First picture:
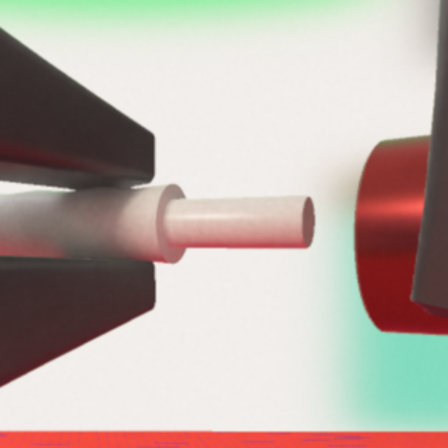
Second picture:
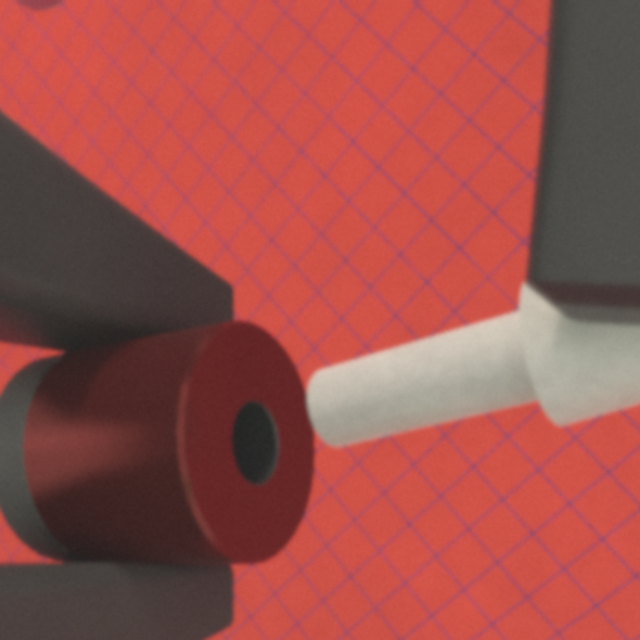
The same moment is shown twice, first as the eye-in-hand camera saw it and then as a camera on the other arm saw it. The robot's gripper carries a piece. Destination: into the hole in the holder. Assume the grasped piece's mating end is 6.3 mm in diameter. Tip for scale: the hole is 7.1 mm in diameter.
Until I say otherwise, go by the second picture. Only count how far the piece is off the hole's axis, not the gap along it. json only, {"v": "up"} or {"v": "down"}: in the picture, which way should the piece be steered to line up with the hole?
{"v": "down"}

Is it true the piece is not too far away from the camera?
Yes

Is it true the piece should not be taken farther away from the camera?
No

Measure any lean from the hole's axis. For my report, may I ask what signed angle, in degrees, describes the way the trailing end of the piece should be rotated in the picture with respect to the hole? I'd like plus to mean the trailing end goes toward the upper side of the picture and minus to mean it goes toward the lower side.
-8°
